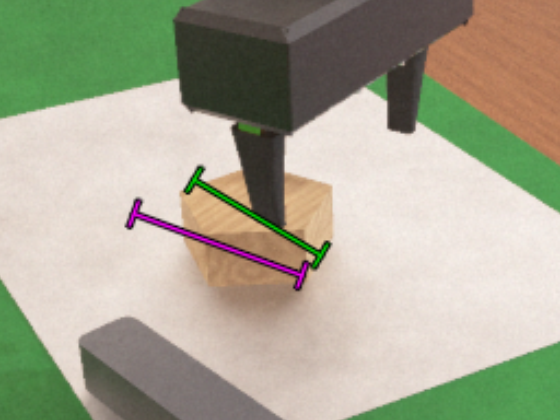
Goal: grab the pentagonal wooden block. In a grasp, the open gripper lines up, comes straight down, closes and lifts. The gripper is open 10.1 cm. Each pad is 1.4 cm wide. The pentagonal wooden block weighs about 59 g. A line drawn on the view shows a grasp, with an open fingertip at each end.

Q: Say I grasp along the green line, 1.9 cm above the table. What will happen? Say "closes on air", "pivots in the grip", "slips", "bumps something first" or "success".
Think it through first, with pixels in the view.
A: Open fingertips: (194, 179) and (320, 255)
Way in: clear.
The fingers overlap it by 0.9 cm from their tips.
Width at the pads: 6.9 cm
Once gripped, the pads press on it head-on.
Weight: about 59 g
Center of mass: (257, 225), 0.3 cm horizontally from the middle of where it's gripped
The pads can hold that.
Answer: success
